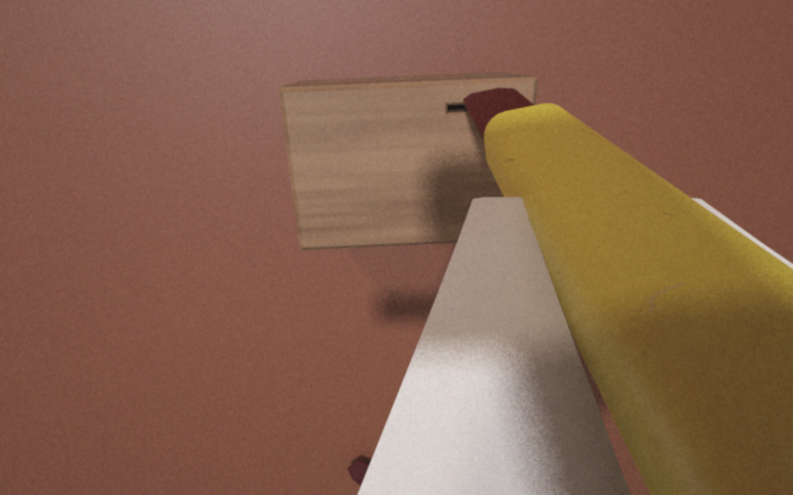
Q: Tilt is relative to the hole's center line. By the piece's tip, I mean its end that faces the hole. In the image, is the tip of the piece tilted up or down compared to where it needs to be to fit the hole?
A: up
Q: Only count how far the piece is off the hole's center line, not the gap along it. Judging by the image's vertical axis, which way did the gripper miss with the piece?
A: Up
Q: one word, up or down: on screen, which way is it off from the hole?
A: up
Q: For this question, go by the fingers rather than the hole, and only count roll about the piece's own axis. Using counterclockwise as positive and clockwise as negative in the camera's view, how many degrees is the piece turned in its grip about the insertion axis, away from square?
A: +12°
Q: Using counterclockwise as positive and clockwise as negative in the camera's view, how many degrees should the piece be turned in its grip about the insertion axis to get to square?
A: -12°
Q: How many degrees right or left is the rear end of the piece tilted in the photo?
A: 3° left.
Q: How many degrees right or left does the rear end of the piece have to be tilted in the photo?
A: 3° right.
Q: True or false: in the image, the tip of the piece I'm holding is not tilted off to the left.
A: True
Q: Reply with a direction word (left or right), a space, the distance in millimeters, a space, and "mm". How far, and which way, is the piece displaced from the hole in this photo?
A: right 3 mm
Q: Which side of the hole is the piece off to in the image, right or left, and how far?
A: Right, 3 mm
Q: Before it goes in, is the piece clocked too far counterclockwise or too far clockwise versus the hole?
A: counterclockwise
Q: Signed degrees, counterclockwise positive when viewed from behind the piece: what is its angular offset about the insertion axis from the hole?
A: +9
